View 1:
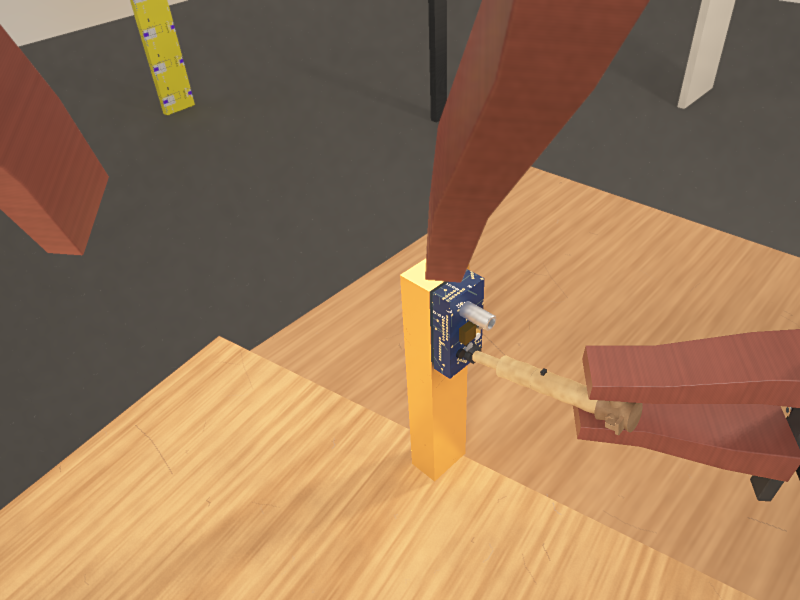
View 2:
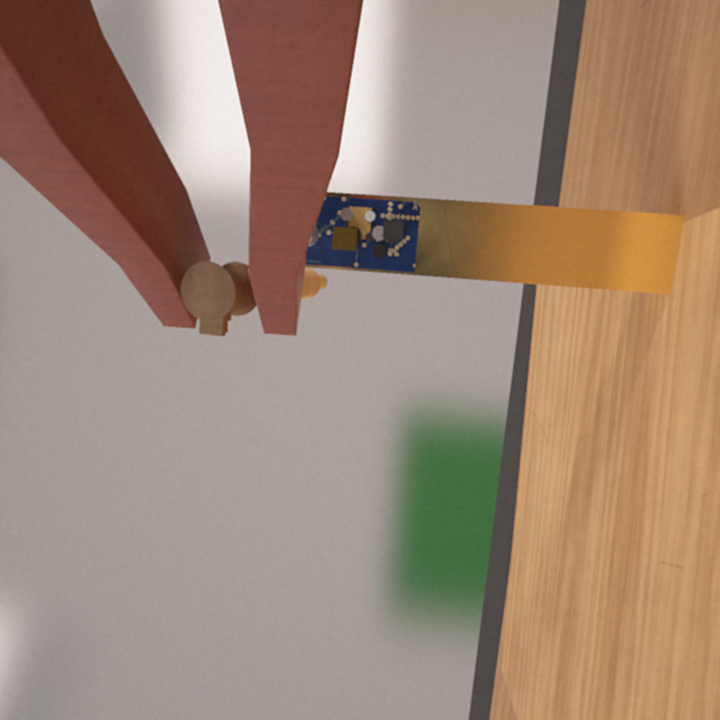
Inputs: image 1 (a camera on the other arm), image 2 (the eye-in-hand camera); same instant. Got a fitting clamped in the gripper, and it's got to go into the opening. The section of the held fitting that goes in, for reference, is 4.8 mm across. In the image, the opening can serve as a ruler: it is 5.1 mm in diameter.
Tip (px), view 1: (475, 355)
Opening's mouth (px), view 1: (491, 323)
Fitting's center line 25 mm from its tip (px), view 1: (524, 374)
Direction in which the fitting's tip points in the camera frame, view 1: [-0.72, -0.25, 0.64]
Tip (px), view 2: (320, 281)
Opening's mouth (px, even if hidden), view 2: (299, 235)
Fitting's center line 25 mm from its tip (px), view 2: (292, 284)
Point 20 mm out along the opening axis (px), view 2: (287, 237)
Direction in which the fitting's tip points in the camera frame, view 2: [0.25, -0.16, 0.95]
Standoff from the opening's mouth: 3 mm
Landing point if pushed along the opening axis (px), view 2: (321, 281)
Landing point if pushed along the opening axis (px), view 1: (470, 352)
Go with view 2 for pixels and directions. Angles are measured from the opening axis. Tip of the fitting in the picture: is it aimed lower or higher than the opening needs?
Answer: lower
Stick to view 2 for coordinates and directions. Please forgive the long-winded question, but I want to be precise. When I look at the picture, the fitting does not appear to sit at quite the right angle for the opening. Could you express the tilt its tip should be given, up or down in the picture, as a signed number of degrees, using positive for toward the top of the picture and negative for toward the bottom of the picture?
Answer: +4°
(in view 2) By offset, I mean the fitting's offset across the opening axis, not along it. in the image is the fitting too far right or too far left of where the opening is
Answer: too far right
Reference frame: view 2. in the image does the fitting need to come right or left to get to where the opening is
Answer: left
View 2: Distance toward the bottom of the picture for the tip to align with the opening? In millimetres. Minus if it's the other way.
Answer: -15
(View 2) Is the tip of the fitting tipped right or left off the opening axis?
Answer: Right
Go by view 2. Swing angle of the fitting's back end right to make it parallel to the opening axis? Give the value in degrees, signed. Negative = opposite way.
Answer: 10
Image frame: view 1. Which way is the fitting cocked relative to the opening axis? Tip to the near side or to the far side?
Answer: Far side
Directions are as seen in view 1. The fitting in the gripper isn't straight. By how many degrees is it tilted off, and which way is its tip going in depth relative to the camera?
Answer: 6°, tip away from the camera
